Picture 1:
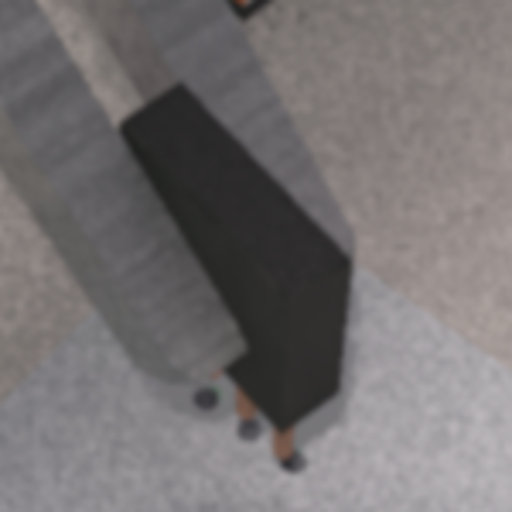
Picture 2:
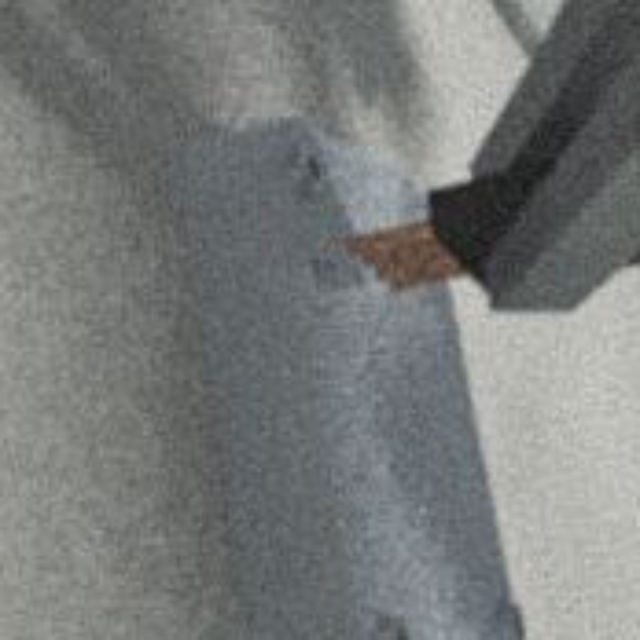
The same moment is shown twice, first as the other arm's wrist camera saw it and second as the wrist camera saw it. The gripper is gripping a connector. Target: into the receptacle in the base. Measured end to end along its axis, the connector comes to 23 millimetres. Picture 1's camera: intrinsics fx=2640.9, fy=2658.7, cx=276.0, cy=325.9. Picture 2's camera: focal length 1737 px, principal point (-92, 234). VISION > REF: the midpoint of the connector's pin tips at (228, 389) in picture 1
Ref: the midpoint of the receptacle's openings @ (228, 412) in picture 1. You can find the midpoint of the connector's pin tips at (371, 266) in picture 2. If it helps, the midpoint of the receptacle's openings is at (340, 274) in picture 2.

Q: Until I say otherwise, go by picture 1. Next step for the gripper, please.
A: Turn the connector 11.7 degrees anticlockwise, as seen from its rear end. Then slide it straight in.
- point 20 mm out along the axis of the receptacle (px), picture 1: (227, 243)
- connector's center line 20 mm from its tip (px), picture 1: (233, 217)
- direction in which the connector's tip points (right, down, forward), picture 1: [-0.03, 0.50, 0.87]
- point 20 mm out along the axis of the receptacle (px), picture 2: (575, 220)
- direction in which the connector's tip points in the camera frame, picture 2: [-0.83, 0.24, 0.50]
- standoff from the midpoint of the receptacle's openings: 3 mm
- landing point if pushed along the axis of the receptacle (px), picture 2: (339, 273)
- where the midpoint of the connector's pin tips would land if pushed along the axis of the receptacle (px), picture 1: (228, 411)
